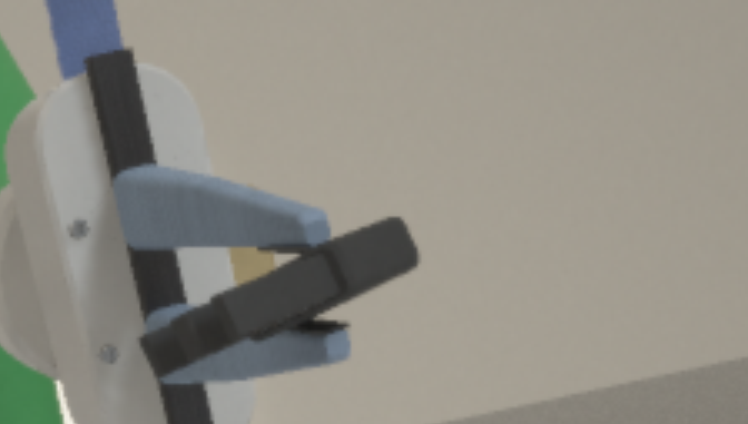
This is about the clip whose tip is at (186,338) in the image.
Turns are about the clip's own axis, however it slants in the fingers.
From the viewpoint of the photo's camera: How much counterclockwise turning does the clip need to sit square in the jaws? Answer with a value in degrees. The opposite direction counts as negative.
-17
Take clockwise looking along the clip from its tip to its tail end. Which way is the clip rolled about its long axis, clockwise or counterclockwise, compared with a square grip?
Counterclockwise
